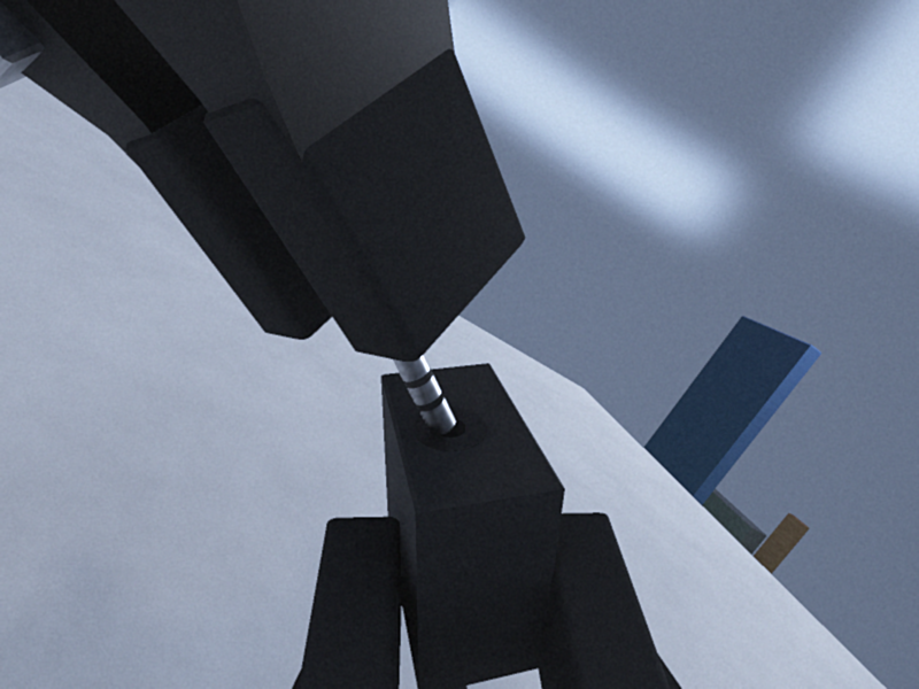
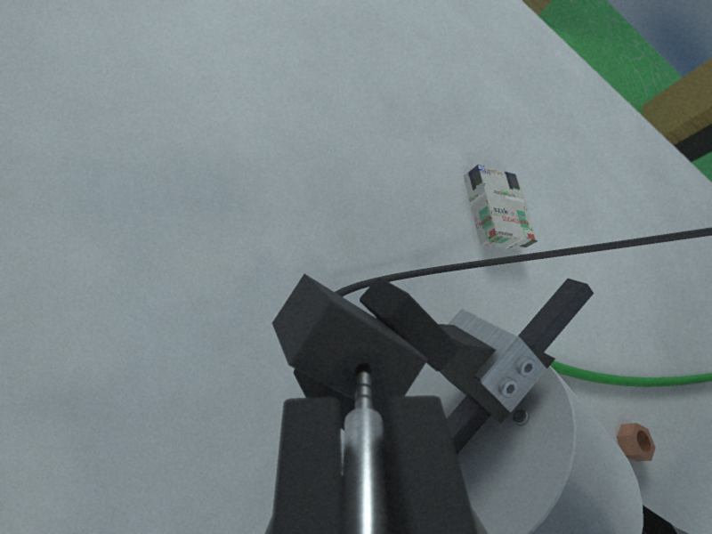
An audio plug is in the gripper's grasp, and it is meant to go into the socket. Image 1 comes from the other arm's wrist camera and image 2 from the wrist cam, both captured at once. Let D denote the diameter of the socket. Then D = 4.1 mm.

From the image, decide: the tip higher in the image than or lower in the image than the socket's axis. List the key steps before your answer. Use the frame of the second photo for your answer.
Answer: Tip at (363, 377), socket at (363, 371)
Gap along the axis ≈ 0.6 mm
Pushed straight in, it lands at (363, 376)
Its miss has a component of 5.1 px toward the bottom of the picture
Scale that way ≈ 4.13 px/mm
Offset = 5.1 / 4.13 = 1.2 mm
So: lower

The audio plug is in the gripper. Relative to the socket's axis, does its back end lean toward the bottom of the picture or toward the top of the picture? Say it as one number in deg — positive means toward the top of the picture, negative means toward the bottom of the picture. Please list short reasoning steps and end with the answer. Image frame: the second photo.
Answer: Tip at (363, 377)
30 mm back along its center line: (364, 493)
If it were straight, that would be at (420, 450)
The difference has a component of 41.6 px toward the bottom of the picture
At about 5.49 px/mm, that's 41.6 / 5.49 = 7.6 mm
Its back end leans asin(7.6 / 30) = 15° that way, so its tip points toward the top of the picture
So: -15

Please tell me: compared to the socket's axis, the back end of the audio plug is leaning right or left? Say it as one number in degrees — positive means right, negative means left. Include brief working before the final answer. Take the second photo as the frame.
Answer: Tip at (363, 377)
30 mm back along its center line: (364, 493)
If it were straight, that would be at (420, 450)
The difference has a component of 51.4 px left
At about 5.77 px/mm, that's 51.4 / 5.77 = 8.9 mm
Its back end leans asin(8.9 / 30) = 17° that way, so its tip points right
So: -17
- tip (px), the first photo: (443, 428)
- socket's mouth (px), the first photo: (450, 428)
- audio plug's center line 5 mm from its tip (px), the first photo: (428, 397)
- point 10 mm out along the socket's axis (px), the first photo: (451, 359)
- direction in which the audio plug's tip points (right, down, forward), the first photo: [0.37, 0.83, 0.42]
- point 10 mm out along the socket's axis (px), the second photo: (377, 390)
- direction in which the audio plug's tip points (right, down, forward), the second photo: [0.02, -0.42, 0.91]
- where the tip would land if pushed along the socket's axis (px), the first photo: (443, 432)
